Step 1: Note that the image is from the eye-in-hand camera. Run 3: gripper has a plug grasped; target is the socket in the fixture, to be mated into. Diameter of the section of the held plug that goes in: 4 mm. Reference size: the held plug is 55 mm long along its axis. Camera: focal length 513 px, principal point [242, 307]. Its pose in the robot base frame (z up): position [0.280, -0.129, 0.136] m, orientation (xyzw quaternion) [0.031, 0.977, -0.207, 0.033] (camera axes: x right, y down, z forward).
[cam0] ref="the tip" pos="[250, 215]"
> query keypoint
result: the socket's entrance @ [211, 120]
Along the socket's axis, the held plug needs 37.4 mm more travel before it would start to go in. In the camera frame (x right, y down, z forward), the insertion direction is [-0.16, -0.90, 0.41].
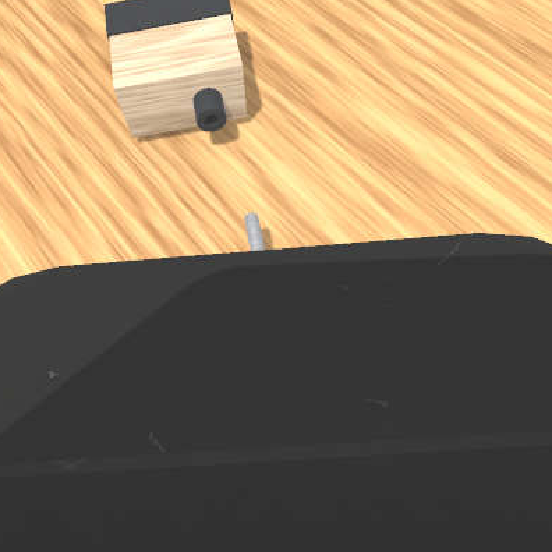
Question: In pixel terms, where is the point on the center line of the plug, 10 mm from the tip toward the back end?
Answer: [256, 245]
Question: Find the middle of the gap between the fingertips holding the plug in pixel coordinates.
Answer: [268, 299]
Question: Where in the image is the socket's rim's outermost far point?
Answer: [212, 126]
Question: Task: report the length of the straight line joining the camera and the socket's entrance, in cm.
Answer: 17.2 cm
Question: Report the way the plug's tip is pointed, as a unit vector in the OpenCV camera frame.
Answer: [-0.16, -0.90, 0.41]
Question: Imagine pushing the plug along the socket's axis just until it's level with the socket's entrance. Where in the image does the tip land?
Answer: [230, 117]
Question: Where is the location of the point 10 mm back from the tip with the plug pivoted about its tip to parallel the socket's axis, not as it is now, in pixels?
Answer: [257, 245]
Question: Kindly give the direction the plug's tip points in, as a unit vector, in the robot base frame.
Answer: [0.11, -0.99, 0.00]
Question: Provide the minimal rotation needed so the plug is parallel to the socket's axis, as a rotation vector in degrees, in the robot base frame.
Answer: [0, 0, 0]
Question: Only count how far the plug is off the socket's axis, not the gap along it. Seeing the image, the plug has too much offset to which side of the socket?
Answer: The right
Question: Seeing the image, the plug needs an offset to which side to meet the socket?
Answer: The left
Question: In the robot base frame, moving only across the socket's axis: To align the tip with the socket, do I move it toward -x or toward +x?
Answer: +x
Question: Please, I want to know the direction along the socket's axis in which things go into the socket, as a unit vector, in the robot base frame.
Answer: [0.12, -0.99, 0.00]
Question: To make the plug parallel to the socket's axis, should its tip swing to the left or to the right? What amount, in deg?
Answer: 0°
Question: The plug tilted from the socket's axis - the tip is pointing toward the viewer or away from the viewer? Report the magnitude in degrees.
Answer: 0°
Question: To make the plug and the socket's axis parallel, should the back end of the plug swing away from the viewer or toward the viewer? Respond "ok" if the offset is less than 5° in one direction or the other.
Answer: ok
